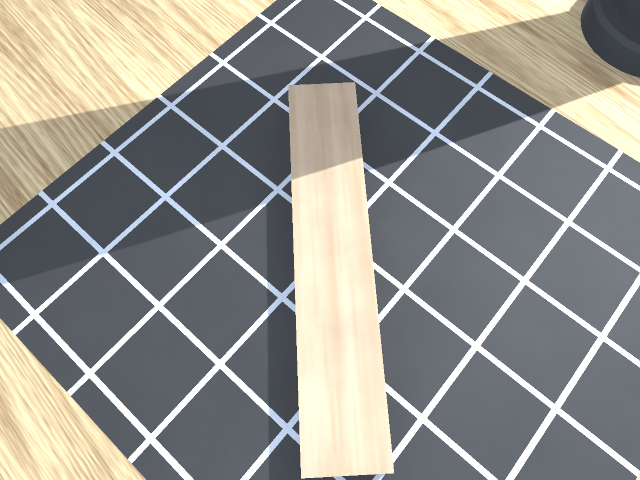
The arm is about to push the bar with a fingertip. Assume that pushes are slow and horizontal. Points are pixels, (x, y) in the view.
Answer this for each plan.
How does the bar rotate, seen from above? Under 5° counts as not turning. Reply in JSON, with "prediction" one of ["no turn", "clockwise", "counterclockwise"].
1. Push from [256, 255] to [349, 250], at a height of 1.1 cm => {"prediction": "no turn"}
